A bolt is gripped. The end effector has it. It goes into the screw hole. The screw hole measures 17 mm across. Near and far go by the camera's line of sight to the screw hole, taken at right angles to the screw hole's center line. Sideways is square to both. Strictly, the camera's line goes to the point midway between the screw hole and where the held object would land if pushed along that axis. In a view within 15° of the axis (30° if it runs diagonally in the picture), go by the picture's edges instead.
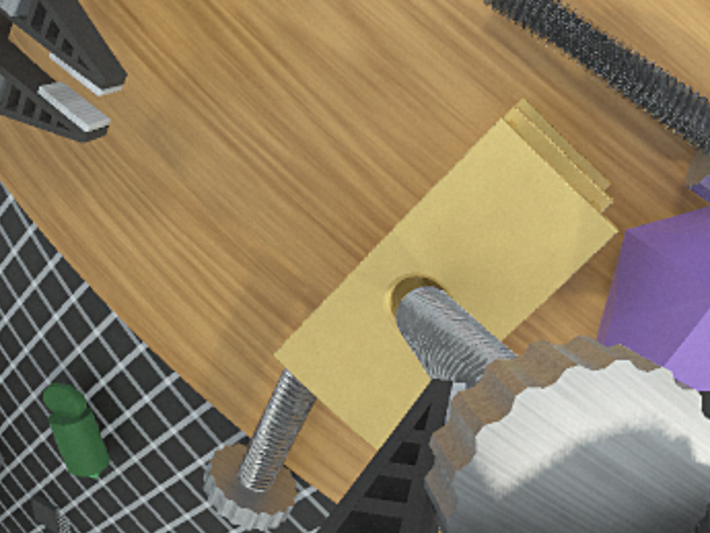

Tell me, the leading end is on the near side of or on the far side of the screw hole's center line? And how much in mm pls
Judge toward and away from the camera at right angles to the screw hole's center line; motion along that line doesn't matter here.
near side, 3.9 mm

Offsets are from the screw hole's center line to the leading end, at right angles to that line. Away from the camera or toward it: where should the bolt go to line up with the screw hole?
Away from it

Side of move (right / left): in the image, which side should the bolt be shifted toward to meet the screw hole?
Left

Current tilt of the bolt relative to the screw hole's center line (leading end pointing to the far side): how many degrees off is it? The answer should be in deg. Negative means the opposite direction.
20

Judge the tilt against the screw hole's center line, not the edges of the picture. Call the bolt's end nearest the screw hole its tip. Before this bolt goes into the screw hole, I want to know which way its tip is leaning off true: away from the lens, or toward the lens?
Away from the lens

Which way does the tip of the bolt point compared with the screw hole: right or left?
Left

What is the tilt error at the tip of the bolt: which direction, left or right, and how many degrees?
Left, 18°

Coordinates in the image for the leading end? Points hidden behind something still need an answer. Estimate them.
(425, 316)

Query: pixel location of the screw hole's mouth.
(419, 307)

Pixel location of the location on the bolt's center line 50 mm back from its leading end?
(484, 383)

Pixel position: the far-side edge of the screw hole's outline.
(404, 331)

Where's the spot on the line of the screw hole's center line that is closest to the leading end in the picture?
(410, 322)

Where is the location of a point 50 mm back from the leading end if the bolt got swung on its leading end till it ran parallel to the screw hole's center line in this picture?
(367, 415)

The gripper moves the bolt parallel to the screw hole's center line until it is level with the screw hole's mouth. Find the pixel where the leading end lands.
(434, 301)
